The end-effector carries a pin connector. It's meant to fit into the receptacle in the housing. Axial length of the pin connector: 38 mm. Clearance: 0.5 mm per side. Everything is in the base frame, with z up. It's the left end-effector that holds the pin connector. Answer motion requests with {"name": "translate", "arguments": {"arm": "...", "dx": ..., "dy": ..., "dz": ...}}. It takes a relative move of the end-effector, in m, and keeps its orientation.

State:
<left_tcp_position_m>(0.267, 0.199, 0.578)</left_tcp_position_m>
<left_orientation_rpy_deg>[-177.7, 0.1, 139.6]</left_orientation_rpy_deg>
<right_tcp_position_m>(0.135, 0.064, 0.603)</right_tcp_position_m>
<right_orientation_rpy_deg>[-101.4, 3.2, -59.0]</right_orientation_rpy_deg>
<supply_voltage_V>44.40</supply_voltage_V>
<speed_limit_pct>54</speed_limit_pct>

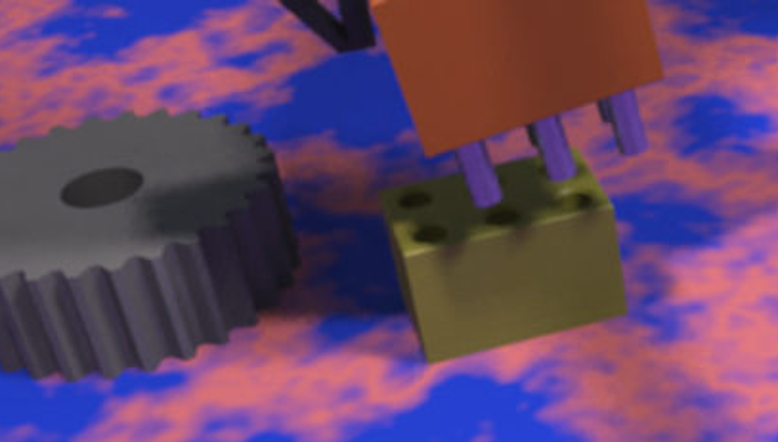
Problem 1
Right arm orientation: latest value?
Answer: [-101.4, 3.2, -59.0]
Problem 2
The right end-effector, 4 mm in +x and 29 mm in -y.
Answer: {"name": "translate", "arguments": {"arm": "right", "dx": 0.004, "dy": -0.029, "dz": 0.000}}
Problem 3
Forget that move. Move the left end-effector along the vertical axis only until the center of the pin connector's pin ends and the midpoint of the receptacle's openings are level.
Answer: {"name": "translate", "arguments": {"arm": "left", "dx": 0.000, "dy": 0.000, "dz": -0.010}}
